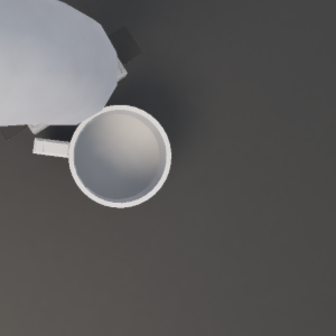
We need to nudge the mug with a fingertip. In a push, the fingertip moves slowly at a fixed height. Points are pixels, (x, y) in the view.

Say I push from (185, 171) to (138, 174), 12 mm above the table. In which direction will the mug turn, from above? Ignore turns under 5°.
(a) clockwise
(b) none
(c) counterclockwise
a
